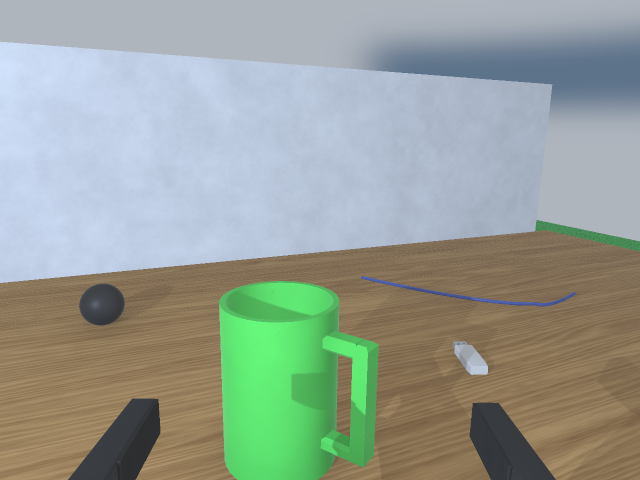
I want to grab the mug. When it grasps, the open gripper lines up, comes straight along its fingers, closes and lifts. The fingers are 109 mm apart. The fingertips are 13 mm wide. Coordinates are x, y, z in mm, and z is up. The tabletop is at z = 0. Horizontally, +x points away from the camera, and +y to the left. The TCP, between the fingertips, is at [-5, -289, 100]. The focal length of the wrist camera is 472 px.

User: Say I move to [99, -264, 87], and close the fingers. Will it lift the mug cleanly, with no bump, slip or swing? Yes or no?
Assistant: No

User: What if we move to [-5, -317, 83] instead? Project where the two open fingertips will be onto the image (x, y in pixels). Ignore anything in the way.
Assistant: [241, 459] and [544, 462]

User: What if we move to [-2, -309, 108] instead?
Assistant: [217, 392] and [527, 396]

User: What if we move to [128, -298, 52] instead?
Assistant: [247, 361] and [415, 363]

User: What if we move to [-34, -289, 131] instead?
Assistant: [118, 377] and [513, 382]

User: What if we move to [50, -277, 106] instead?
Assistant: [173, 333] and [409, 337]

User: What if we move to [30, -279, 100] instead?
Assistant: [165, 367] and [423, 370]

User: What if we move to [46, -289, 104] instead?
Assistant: [196, 342] and [436, 345]
